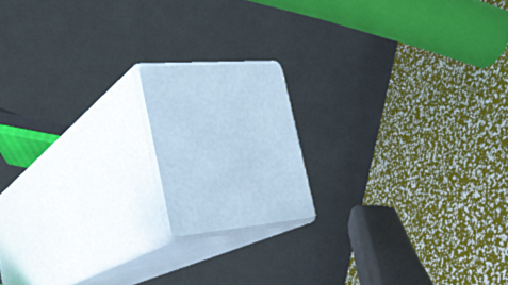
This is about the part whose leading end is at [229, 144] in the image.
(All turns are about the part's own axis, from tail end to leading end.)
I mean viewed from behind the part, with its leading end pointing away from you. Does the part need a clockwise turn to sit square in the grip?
No

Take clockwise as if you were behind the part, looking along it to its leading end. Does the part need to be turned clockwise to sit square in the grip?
No

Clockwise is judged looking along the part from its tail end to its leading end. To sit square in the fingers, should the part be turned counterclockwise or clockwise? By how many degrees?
Counterclockwise, 29°

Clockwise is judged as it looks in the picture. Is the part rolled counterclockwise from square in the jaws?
Yes
